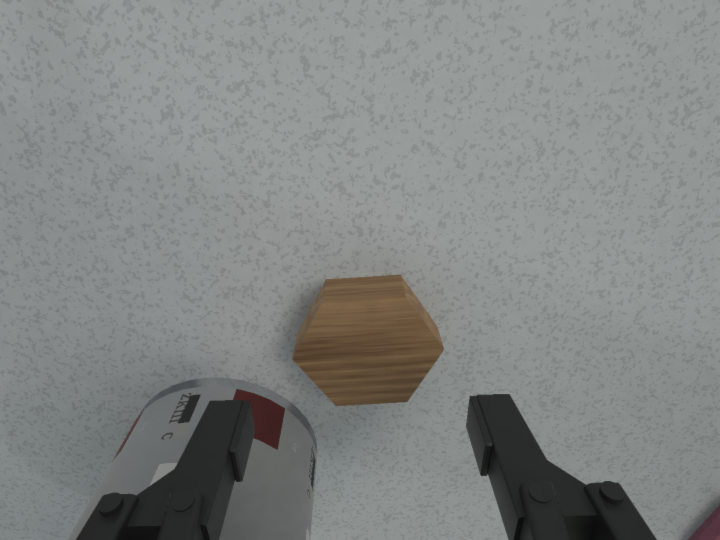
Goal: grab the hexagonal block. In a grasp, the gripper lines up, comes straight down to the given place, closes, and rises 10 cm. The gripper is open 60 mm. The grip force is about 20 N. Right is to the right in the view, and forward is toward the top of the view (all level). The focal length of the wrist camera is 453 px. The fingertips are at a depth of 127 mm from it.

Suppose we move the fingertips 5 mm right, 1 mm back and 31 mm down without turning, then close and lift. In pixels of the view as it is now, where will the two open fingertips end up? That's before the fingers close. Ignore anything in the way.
(285, 349) and (461, 345)

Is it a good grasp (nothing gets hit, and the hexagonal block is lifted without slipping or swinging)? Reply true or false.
true
